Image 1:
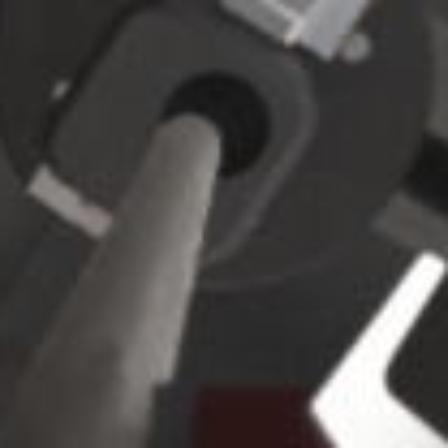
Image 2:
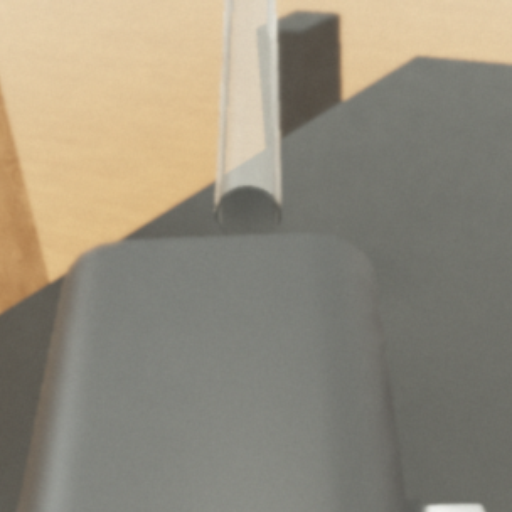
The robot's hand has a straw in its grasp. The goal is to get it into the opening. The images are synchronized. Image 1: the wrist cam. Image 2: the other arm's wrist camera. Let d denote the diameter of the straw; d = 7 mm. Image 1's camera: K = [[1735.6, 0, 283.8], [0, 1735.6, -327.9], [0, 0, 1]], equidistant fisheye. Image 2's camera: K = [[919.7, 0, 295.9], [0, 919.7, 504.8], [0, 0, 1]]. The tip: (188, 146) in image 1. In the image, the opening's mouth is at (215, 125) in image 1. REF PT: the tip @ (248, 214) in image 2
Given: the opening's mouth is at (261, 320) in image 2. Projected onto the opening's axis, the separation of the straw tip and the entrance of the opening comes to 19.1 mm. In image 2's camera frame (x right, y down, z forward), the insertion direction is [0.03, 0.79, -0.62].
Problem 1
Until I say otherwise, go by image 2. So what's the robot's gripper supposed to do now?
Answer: It's lined up and straight, so push it straight in.
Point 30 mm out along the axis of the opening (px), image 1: (206, 159)
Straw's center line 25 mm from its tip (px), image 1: (175, 179)
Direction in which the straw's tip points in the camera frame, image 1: [-0.01, 0.15, 0.99]
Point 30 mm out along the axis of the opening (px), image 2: (259, 141)
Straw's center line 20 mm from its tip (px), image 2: (249, 114)
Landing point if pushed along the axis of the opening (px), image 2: (248, 337)
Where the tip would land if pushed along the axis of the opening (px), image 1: (195, 126)
